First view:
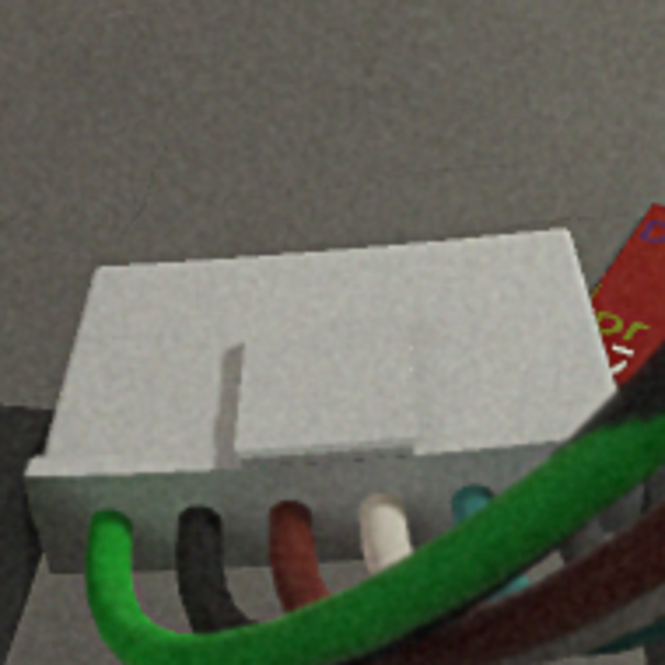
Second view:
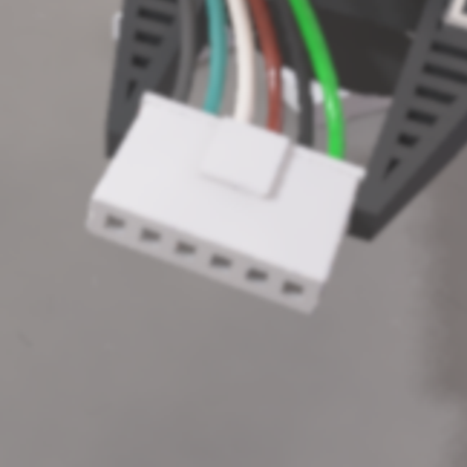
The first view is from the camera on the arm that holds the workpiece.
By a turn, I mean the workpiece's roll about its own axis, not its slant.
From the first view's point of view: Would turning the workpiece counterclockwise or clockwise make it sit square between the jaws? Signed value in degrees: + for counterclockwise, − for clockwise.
-7

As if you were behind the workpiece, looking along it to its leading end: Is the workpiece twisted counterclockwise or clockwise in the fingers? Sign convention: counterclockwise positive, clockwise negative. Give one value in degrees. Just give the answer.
7

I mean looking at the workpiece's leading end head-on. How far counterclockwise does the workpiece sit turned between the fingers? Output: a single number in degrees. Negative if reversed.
-7

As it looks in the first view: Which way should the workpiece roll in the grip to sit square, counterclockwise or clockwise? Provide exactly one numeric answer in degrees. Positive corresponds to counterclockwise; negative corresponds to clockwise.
-7
